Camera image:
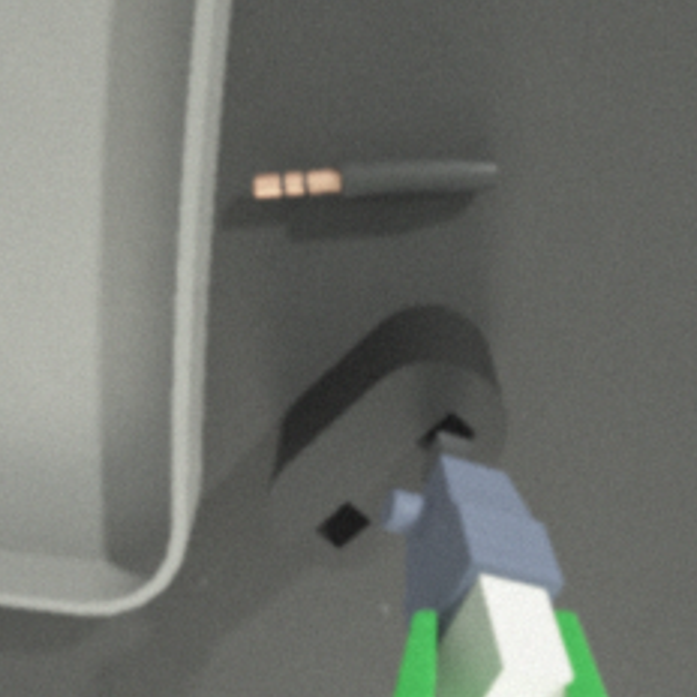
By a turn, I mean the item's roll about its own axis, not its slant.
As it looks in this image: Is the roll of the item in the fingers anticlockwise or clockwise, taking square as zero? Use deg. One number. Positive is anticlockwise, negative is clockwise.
-24.1
